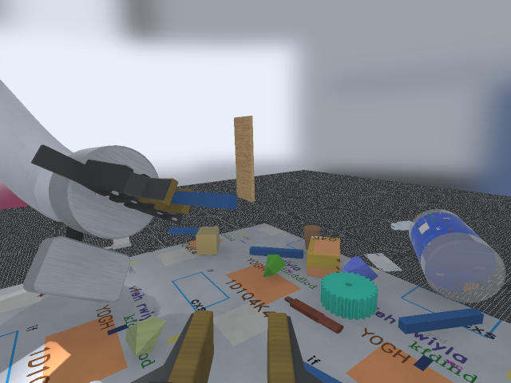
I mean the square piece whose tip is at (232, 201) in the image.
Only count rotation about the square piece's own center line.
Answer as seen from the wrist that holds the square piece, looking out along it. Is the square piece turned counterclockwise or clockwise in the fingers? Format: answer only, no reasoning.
clockwise
